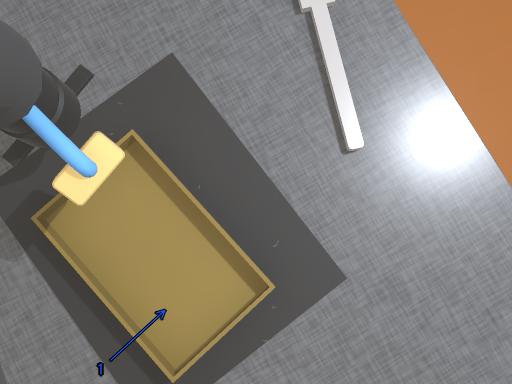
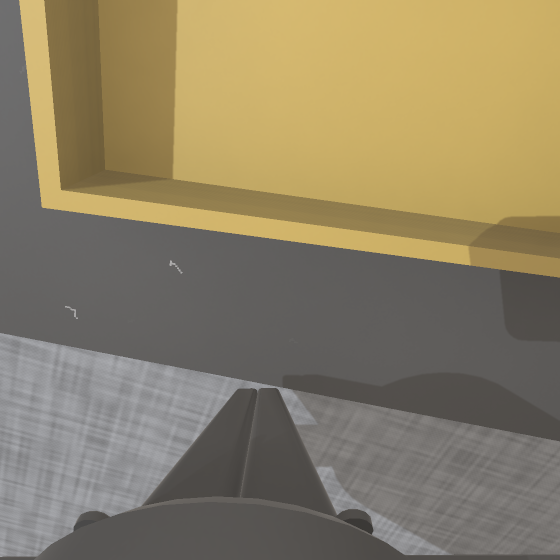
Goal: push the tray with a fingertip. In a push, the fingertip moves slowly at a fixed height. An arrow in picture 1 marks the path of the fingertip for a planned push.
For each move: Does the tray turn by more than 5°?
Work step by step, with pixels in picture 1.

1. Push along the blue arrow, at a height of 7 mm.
Center of mass: (155, 252)
Path: (110, 360) to (164, 310)
Looking along the push, its line passes 49 mm right of the center of mass.
Pushing on the right turns it counterclockwise.
Answer: Yes
